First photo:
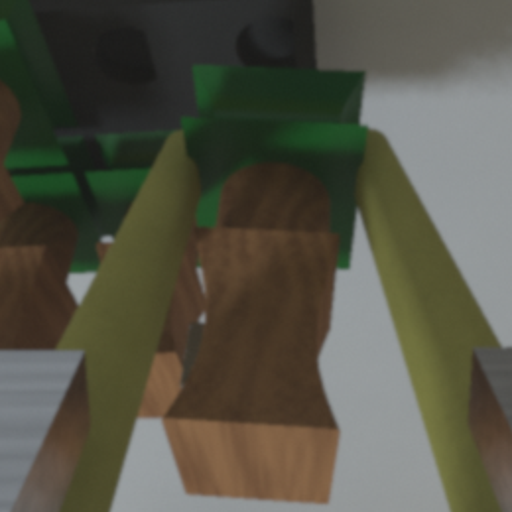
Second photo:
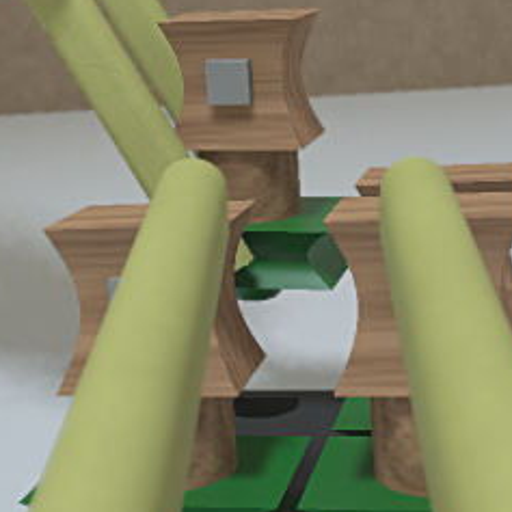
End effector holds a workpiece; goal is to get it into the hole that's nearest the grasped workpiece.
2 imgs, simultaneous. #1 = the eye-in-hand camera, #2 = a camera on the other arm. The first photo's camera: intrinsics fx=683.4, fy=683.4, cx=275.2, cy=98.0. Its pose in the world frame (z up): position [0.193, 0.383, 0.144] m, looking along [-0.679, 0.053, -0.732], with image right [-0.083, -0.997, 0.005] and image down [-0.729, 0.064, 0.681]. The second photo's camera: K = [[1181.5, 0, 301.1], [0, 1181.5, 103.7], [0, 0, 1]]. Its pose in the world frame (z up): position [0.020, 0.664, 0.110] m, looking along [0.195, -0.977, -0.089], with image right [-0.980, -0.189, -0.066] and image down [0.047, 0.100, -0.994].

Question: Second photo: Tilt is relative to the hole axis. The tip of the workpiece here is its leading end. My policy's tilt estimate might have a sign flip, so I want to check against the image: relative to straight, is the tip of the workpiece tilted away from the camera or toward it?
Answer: The tip is tilted away from the camera.
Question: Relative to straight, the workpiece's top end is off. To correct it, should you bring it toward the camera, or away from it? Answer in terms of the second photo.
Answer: away
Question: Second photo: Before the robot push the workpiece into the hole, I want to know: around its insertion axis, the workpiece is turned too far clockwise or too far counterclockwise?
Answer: Too far clockwise
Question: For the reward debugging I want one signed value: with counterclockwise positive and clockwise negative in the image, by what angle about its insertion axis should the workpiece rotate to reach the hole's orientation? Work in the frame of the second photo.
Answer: 4°
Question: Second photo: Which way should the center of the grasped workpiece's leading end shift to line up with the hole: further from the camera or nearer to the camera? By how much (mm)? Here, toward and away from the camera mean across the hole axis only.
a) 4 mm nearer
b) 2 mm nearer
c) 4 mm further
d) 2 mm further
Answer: b
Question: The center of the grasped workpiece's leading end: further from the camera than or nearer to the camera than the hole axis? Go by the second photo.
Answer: further
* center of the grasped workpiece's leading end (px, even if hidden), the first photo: (281,125)
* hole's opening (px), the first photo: (273,47)
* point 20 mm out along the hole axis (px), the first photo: (273,103)
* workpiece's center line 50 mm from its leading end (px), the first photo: (263,349)
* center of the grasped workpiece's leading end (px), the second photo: (256,293)
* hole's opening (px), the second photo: (263,404)
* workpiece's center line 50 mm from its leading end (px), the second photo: (244,90)
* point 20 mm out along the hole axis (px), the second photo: (257,324)
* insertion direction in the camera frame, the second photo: [0.07, 0.99, 0.09]
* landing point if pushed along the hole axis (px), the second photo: (264,402)
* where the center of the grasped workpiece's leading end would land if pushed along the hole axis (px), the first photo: (280,46)
